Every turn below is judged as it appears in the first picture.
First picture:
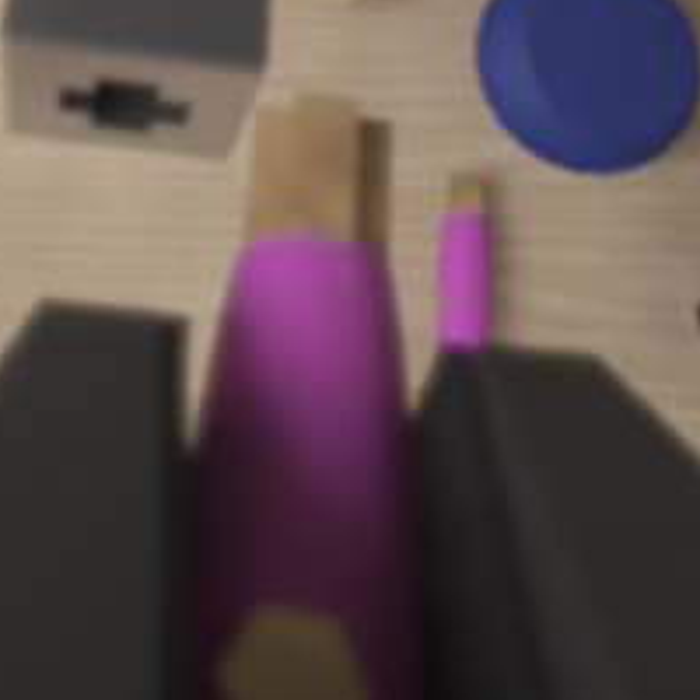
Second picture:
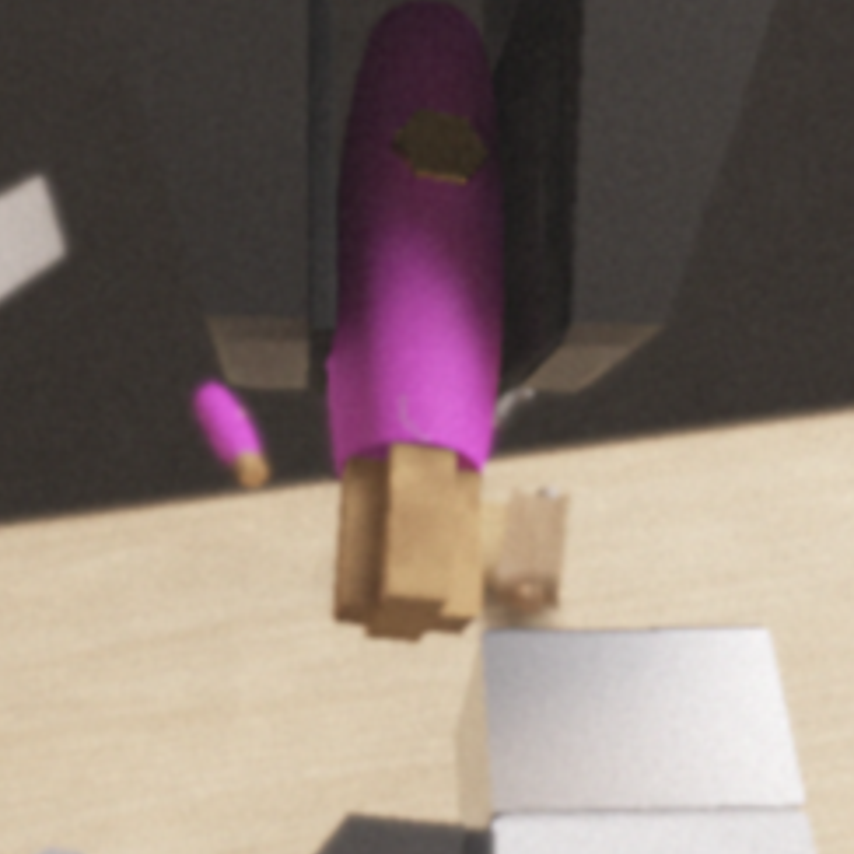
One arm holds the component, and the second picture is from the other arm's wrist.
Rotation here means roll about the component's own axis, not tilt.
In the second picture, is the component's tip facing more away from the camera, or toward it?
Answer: Toward

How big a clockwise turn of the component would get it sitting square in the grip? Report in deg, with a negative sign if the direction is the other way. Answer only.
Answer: 7

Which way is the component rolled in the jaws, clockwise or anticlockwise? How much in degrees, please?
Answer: 7 deg anticlockwise
